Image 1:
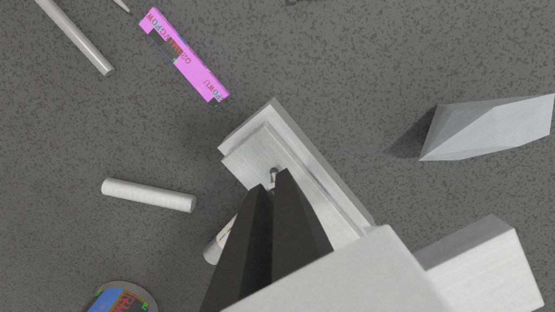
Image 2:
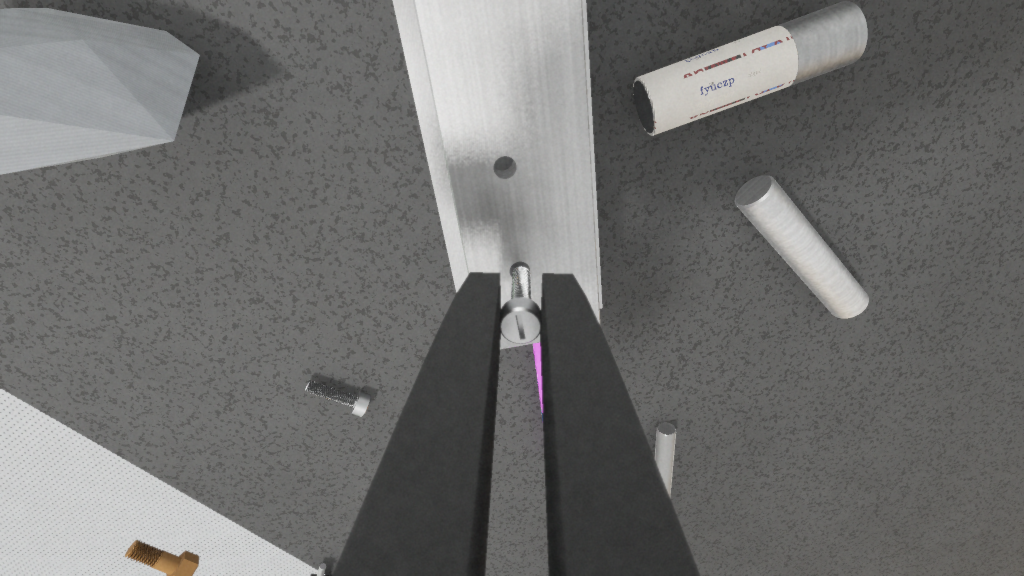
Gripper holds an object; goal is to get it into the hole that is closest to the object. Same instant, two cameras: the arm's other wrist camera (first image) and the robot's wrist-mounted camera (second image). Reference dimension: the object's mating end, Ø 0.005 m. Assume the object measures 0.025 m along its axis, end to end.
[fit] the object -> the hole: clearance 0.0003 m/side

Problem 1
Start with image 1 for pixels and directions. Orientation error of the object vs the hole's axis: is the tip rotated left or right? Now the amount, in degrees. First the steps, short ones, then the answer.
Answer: Tip at [274, 176]
10 mm back along its center line: [275, 182]
If it were straight, that would be at [273, 184]
The difference has a component of 1.8 px right
At about 1.81 px/mm, that's 1.8 / 1.81 = 1.0 mm
Its rear end leans asin(1.0 / 10) = 6° that way, so its tip points left
So: 6° left

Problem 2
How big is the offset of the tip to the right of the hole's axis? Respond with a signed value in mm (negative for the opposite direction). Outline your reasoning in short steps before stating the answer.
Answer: Tip at [274, 176], hole at [274, 171]
Gap along the axis ≈ 4.3 mm
Pushed straight in, it lands at [275, 173]
Its miss has a component of 1.5 px right
Scale that way ≈ 1.67 px/mm
Offset = 1.5 / 1.67 = 0.9 mm
So: +0.9

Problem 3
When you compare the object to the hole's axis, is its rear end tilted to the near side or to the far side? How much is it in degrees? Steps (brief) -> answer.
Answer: If it were straight, the object would be seen about 26° from end-on
It's seen about 22° from end-on
Its rear end leans 26 - 22 = 4° to the near side, so its tip points to the far side
So: 4° to the near side
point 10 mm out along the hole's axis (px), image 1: [272, 179]
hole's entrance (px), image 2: [519, 270]
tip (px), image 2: [521, 274]
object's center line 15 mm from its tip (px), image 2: [520, 303]
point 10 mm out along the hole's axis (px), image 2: [524, 288]
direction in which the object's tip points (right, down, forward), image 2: [0.02, -0.48, 0.88]
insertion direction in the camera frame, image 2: [-0.11, -0.48, 0.87]
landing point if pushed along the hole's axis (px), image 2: [519, 267]

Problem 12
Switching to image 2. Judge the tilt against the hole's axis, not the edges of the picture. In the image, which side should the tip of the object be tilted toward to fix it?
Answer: Left
